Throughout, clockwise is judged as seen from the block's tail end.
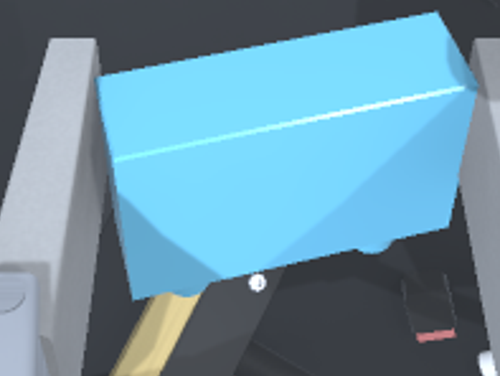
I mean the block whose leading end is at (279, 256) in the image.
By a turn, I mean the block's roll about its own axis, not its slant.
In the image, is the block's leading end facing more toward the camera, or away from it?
away
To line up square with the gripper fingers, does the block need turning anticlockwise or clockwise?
clockwise
